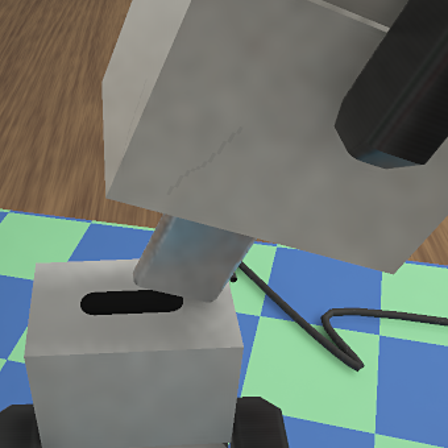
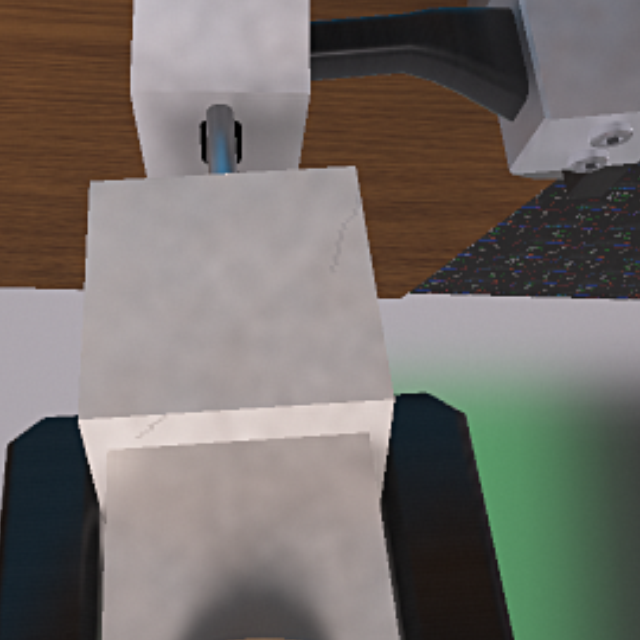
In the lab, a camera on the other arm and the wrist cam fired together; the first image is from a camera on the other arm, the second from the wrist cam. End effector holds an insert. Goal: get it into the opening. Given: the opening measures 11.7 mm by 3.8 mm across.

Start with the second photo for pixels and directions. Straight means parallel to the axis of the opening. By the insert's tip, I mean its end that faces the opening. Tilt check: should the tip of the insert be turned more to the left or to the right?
right
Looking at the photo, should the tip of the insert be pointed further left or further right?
It should be pointed further right.
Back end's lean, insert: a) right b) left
a
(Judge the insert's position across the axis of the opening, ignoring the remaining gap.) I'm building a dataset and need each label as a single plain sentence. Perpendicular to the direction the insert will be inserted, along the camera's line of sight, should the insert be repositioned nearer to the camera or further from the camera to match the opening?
It should be repositioned further from the camera.
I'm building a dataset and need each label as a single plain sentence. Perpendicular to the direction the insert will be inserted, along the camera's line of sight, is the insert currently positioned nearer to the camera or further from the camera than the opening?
It is positioned nearer to the camera.
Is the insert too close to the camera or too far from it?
Too close
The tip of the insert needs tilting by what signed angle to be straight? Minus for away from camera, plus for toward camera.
+22°
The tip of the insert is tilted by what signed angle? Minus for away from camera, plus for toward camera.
-22°
